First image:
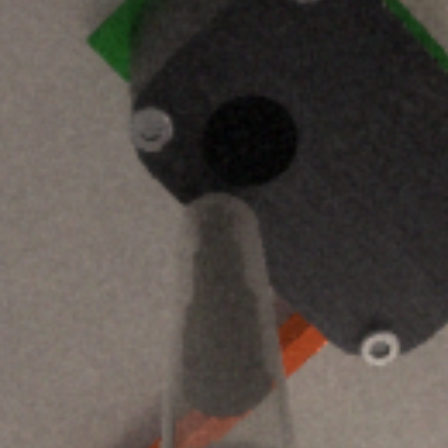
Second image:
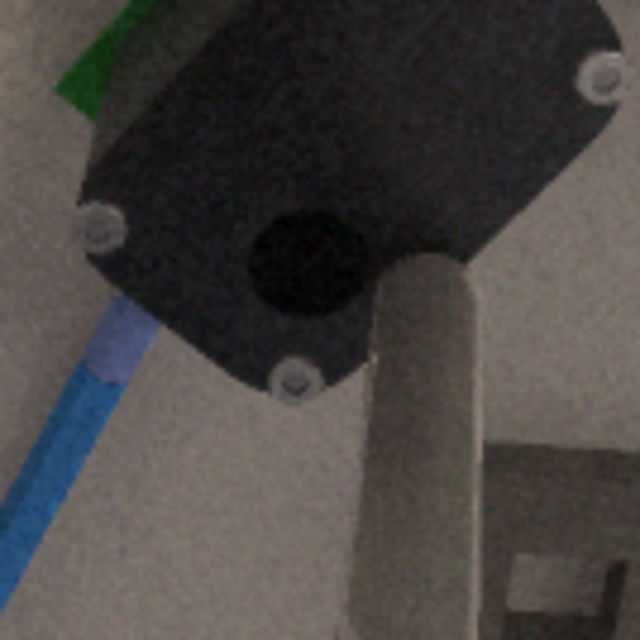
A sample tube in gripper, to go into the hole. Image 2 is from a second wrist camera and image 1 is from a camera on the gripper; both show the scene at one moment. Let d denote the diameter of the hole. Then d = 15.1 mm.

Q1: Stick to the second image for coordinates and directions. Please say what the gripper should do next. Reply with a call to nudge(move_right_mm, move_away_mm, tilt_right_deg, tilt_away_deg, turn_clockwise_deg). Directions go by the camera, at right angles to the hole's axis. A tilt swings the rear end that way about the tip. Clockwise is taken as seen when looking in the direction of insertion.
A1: nudge(-14.3, -6.2, 8, -3, 0)
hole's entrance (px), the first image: (250, 141)
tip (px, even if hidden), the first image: (217, 232)
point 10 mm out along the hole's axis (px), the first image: (256, 164)
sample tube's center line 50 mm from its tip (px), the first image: (223, 345)
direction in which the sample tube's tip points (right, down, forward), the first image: [0.04, -0.30, 0.95]
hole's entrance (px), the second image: (308, 264)
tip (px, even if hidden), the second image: (429, 296)
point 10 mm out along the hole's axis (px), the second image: (311, 301)
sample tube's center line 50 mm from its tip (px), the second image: (411, 555)
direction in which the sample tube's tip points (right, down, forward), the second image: [0.12, -0.45, 0.88]
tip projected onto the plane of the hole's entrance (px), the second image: (428, 292)
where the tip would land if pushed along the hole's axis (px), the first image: (216, 229)
